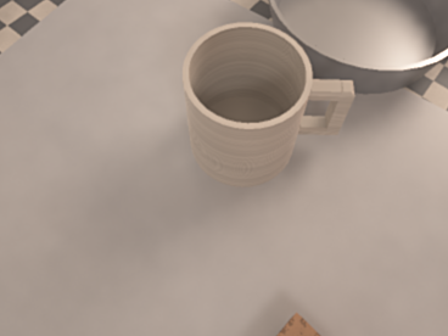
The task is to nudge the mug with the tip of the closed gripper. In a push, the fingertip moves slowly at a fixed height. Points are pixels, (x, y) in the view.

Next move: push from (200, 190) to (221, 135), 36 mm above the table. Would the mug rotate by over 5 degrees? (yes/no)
yes
